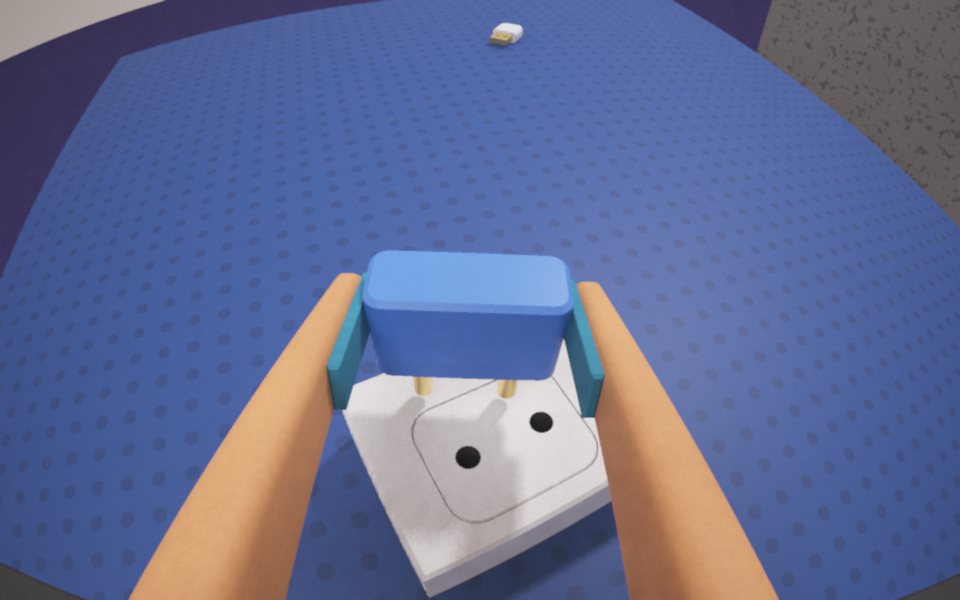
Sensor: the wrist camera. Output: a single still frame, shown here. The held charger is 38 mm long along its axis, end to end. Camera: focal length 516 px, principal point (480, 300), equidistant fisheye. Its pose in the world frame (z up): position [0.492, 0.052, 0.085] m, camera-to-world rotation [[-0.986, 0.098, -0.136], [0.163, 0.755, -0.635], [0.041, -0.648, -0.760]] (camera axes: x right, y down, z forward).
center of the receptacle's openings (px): (505, 439)
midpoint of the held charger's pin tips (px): (464, 390)
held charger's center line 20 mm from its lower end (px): (466, 339)
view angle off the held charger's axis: 30°
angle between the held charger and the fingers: 71°
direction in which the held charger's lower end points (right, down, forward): [-0.04, 0.65, 0.76]

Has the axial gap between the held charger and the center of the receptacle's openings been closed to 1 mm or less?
no
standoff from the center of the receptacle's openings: 3.2 mm
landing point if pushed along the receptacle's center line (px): (464, 397)

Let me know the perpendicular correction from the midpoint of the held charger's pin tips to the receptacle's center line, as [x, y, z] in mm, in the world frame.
[-7.4, 12.2, 0.0]

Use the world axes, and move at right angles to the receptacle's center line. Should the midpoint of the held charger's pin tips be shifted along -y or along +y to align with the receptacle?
+y

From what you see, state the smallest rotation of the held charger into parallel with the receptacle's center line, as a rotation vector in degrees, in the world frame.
[0, 0, 0]

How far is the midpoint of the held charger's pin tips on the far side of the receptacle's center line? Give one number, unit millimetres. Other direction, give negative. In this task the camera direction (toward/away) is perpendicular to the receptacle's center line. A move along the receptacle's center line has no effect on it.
9.9

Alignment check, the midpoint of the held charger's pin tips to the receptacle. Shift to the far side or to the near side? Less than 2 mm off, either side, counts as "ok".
near side

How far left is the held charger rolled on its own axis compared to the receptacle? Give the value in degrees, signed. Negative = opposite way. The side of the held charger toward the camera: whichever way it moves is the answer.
29

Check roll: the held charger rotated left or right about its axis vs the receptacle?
left

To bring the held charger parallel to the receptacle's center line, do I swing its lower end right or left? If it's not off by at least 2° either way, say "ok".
ok
